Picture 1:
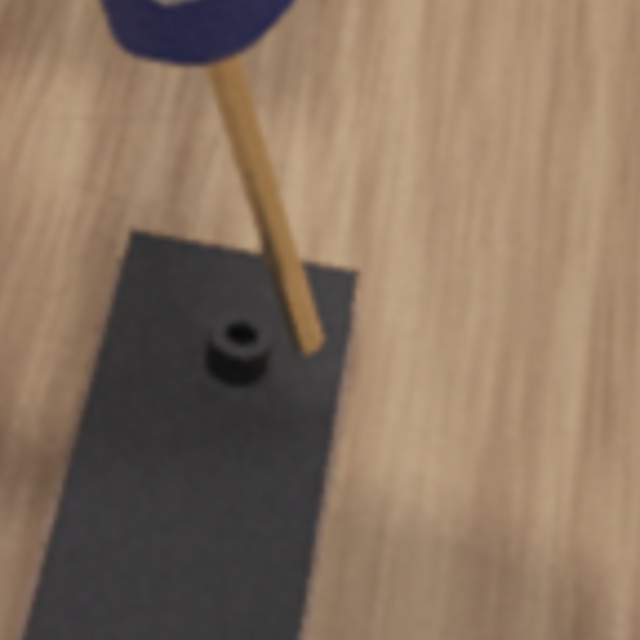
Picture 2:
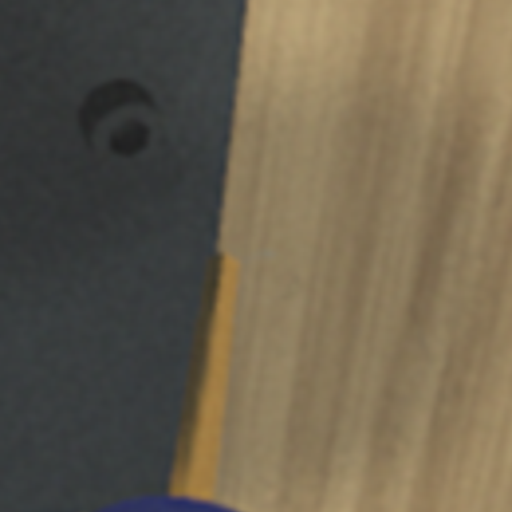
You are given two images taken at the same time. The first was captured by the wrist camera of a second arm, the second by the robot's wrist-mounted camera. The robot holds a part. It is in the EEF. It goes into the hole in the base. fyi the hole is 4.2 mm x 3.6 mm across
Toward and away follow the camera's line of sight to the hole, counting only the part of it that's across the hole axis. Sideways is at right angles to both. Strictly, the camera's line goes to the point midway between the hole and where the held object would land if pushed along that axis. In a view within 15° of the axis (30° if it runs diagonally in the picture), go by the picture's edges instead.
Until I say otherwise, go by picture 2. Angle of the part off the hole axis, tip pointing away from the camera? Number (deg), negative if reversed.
11.9

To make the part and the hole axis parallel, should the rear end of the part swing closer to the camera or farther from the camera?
farther

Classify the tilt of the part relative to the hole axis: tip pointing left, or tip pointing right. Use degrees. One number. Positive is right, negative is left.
18.6

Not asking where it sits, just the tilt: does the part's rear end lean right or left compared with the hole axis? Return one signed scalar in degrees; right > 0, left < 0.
-18.6

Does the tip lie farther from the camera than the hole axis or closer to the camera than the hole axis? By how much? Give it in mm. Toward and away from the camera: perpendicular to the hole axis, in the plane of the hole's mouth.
10.9 mm farther

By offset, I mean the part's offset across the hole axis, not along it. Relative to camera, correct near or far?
Near

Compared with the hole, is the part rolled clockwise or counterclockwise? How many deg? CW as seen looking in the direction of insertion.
Unclear from this view: somewhere between 9.0° clockwise and 22.0° counterclockwise. I'd look again from closer, or from another side.

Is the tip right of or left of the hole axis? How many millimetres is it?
1.5 mm right
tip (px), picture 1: (307, 344)
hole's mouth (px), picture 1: (241, 333)
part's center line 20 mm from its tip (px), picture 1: (265, 202)
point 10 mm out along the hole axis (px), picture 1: (256, 271)
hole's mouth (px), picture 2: (129, 138)
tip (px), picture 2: (222, 266)
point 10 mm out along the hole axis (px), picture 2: (160, 193)
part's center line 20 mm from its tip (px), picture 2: (205, 394)
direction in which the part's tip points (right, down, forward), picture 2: [0.23, -0.56, 0.80]
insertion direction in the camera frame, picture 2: [-0.15, -0.57, 0.81]
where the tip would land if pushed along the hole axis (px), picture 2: (192, 214)
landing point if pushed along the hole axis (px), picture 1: (292, 402)

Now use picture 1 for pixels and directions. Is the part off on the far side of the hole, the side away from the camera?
No

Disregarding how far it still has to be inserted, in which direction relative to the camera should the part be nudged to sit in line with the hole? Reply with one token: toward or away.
away
